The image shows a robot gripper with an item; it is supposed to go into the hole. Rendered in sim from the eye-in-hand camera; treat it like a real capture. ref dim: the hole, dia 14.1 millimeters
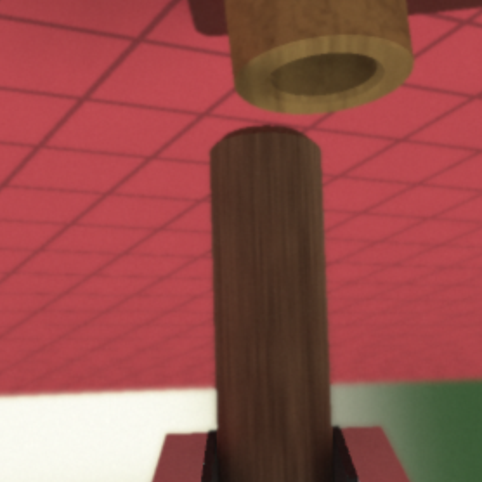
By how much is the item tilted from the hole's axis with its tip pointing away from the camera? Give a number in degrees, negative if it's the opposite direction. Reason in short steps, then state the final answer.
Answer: If it were straight, the item would be seen about 70° from end-on
It's seen about 69° from end-on
Its rear end leans 70 - 69 = 1° toward the camera, so its tip points away from the camera
=> 1

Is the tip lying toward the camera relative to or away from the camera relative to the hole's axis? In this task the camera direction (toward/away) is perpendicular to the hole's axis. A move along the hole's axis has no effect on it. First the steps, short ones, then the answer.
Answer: Tip at (265, 141), hole at (324, 79)
Gap along the axis ≈ 9.5 mm
Pushed straight in, it lands at (256, 68)
Its miss has a component of 19.2 px toward the camera
Scale that way ≈ 3.27 px/mm
Offset = 19.2 / 3.27 = 5.9 mm
=> Toward

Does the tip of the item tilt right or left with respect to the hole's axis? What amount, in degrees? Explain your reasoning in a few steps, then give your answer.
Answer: Tip at (265, 141)
30 mm back along its center line: (272, 381)
If it were straight, that would be at (293, 380)
The difference has a component of 20.1 px left
At about 8.32 px/mm, that's 20.1 / 8.32 = 2.4 mm
Its rear end leans asin(2.4 / 30) = 5° that way, so its tip points right
=> Right, 5°

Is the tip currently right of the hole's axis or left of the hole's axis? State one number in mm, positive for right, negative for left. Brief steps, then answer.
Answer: Tip at (265, 141), hole at (324, 79)
Gap along the axis ≈ 9.5 mm
Pushed straight in, it lands at (256, 68)
Its miss has a component of 66.3 px left
Scale that way ≈ 7.84 px/mm
Offset = 66.3 / 7.84 = 8.5 mm
=> -8.5

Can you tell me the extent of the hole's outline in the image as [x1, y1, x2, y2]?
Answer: [271, 55, 378, 101]

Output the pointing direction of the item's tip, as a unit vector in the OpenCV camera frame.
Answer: [-0.04, -0.99, 0.13]
